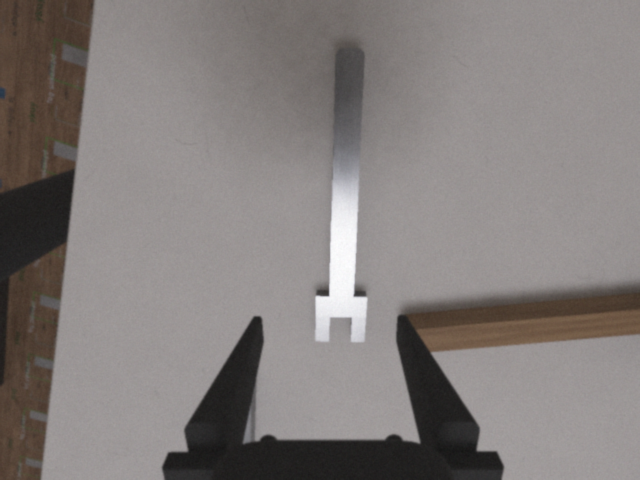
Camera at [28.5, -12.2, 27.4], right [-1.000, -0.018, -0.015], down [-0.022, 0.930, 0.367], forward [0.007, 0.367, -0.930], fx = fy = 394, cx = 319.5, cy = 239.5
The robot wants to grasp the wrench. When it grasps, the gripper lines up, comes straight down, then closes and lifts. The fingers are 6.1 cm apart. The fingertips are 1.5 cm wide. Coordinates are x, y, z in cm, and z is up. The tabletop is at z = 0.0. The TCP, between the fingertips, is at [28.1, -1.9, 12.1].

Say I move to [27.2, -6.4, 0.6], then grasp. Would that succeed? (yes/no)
yes

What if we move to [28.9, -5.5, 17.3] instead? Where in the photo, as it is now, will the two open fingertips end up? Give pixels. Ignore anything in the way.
[208, 327] and [410, 326]

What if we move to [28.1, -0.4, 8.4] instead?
[273, 313] and [383, 312]

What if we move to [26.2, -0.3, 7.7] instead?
[309, 308] and [416, 307]

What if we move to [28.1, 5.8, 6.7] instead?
[279, 381] and [372, 380]

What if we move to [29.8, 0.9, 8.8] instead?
[243, 337] and [351, 336]

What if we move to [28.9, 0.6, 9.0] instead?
[259, 333] and [369, 332]

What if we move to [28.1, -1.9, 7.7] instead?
[274, 283] and [383, 282]
